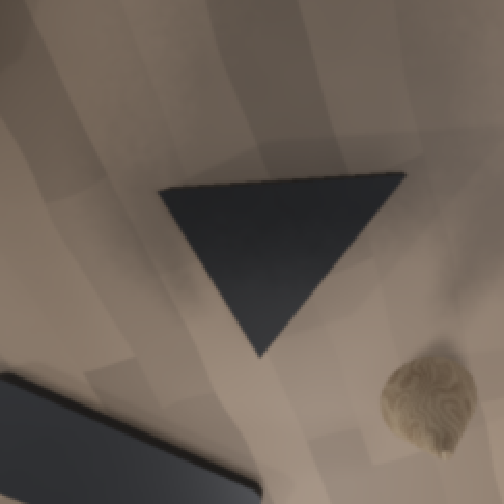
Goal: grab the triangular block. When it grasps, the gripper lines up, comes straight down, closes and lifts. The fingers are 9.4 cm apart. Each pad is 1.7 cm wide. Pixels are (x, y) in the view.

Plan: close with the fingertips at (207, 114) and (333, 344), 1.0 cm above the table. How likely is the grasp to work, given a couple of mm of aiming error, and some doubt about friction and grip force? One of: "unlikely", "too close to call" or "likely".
likely
